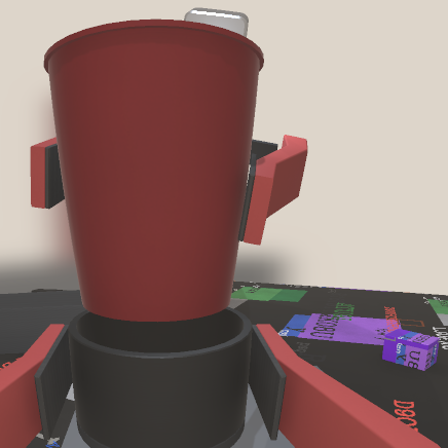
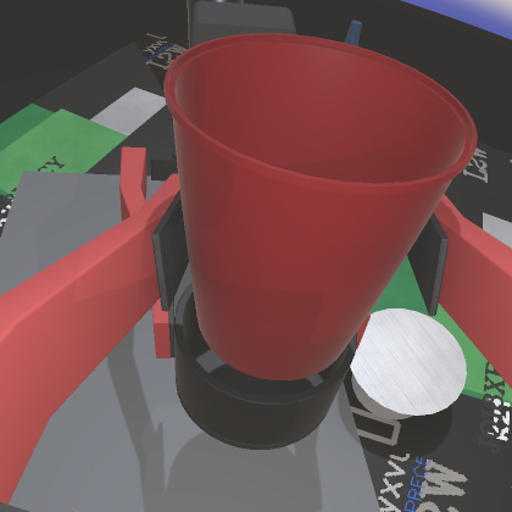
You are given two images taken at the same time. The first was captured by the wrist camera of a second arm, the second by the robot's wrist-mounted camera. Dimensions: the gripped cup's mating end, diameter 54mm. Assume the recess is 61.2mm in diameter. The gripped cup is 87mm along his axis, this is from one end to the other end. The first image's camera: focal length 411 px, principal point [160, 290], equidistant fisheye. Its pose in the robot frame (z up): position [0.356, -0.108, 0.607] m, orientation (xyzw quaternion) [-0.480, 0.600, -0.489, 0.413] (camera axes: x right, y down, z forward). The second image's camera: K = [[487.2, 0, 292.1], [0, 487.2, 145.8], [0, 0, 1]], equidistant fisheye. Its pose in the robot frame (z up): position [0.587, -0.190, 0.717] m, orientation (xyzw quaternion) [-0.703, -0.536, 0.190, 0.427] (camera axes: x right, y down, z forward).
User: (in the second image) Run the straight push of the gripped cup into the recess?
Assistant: Yes. It's lined up and straight, so slide it straight in.
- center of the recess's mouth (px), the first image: [160, 321]
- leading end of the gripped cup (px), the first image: [156, 299]
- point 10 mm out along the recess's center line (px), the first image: [159, 294]
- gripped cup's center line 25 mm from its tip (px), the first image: [155, 230]
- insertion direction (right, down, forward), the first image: [0.01, 0.97, 0.24]
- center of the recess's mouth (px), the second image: [267, 323]
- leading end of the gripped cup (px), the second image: [274, 314]
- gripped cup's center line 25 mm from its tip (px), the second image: [285, 266]
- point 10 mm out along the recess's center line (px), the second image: [270, 306]
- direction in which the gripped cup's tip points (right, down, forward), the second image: [-0.16, 0.84, 0.52]
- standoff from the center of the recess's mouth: 8 mm
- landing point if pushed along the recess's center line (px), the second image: [271, 327]
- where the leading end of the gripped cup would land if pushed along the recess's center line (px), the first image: [156, 319]
